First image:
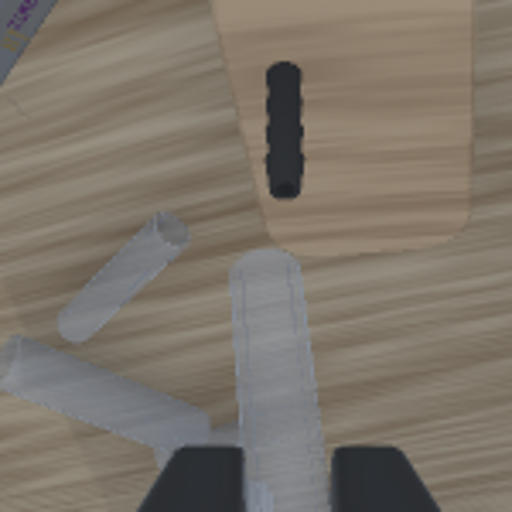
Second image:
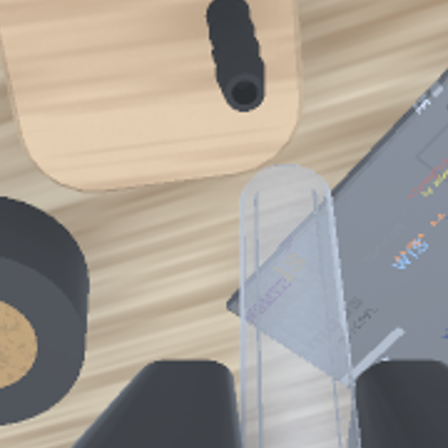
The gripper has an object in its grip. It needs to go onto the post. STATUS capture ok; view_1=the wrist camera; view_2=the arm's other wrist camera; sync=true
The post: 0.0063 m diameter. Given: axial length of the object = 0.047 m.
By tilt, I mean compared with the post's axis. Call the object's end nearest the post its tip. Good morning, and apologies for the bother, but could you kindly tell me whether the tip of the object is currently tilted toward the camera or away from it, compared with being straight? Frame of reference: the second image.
Toward

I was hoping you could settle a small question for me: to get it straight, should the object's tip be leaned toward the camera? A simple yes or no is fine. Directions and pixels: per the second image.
No

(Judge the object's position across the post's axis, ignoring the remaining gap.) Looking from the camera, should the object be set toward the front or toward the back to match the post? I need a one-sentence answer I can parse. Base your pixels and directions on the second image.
It should be set toward the front.

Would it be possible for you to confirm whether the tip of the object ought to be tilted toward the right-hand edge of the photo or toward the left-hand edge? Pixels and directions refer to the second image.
It ought to be tilted toward the left-hand edge.

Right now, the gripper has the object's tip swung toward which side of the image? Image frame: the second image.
Right

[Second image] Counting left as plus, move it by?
1.7 mm
